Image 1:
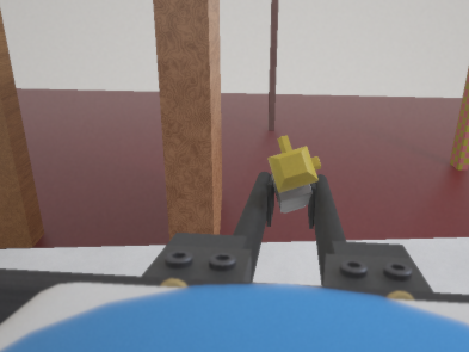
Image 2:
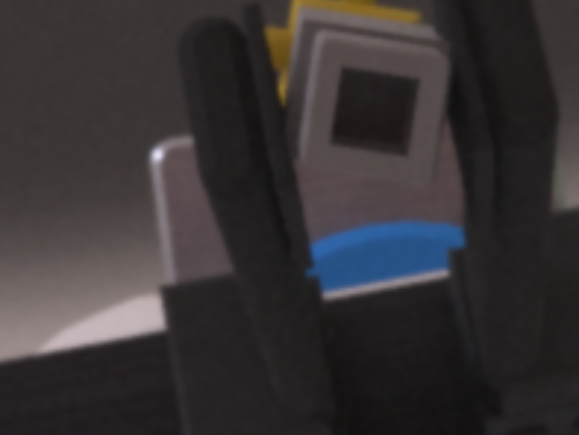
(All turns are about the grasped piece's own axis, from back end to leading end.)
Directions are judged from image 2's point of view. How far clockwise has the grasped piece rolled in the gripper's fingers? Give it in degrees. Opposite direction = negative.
20
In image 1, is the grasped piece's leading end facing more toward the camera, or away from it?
away
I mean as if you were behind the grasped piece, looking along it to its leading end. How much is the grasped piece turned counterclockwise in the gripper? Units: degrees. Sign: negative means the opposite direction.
20
